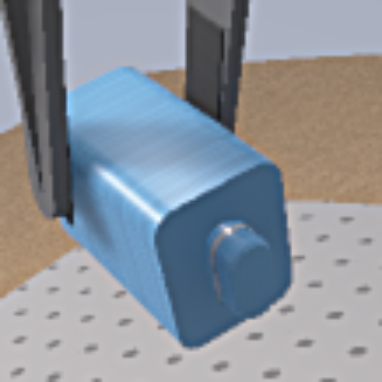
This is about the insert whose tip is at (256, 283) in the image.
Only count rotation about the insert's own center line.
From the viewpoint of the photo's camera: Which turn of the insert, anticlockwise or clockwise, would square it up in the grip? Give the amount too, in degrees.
clockwise, 13°
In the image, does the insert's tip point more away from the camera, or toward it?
toward
